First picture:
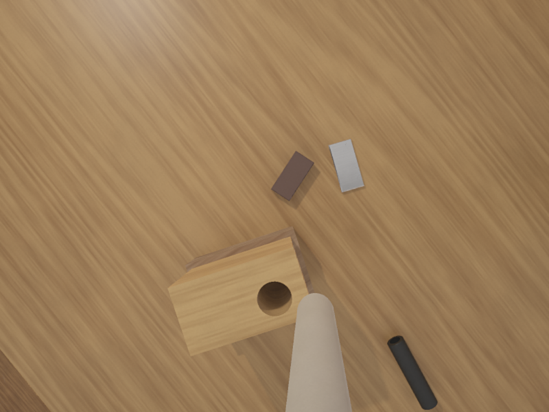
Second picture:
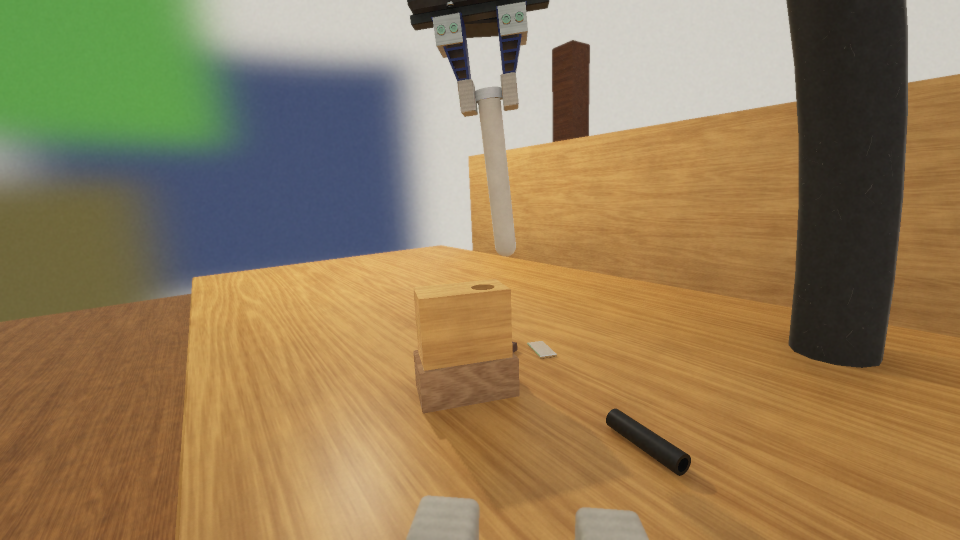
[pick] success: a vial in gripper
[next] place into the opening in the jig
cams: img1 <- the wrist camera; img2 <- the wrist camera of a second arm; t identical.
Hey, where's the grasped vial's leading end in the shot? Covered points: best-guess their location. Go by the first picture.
(315, 306)
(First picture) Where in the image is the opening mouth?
(274, 298)
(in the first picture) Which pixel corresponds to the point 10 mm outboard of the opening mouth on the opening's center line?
(274, 304)
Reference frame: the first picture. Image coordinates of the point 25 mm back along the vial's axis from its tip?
(316, 327)
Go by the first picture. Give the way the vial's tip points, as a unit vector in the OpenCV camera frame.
[0.09, -0.06, 0.99]
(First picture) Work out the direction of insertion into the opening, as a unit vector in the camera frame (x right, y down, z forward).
[0.01, -0.03, 1.00]
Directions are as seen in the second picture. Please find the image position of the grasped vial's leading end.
(506, 256)
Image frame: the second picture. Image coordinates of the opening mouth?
(482, 287)
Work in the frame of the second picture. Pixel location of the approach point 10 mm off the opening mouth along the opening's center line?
(482, 273)
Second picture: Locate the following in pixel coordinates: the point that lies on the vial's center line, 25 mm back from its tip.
(502, 222)
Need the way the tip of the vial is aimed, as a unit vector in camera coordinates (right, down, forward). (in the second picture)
[0.12, 0.97, 0.22]
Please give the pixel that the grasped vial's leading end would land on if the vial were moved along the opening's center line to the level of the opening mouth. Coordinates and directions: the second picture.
(507, 285)
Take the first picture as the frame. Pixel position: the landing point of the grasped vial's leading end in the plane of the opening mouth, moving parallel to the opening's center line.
(311, 293)
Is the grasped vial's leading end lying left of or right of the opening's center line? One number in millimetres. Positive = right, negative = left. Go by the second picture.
18.2
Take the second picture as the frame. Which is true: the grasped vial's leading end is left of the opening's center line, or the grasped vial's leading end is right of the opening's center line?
right
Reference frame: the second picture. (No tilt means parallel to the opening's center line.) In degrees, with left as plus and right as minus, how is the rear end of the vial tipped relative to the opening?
+5°
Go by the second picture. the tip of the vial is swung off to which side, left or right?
right
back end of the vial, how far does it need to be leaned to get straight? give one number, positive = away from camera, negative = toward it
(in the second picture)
+2°
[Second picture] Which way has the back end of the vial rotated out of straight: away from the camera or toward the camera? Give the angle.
Toward the camera, 2°
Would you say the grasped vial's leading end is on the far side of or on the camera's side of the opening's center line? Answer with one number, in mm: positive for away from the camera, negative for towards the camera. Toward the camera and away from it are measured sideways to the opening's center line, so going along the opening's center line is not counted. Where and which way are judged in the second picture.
2.2
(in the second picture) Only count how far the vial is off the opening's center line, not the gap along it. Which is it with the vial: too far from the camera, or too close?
Too far from the camera, 2.2 mm.
